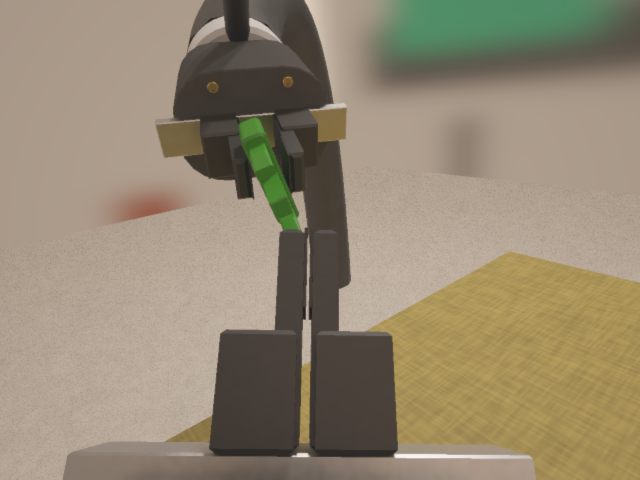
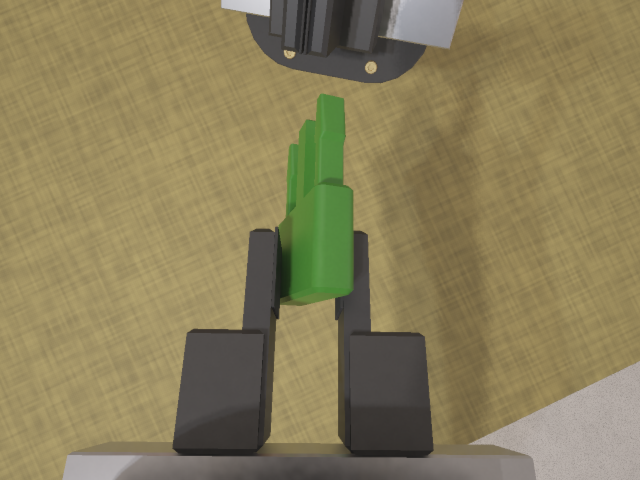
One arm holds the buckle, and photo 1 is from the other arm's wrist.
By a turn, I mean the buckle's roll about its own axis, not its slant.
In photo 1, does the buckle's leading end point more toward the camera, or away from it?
Toward
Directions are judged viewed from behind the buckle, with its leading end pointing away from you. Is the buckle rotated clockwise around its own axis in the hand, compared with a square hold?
Yes
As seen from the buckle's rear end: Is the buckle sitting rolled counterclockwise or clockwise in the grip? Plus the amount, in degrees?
Clockwise, 17°
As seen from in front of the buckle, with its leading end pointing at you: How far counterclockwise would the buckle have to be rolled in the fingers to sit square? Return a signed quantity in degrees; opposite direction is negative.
-17
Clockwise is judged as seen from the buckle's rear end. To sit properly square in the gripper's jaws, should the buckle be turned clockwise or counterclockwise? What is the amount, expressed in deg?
Counterclockwise, 17°
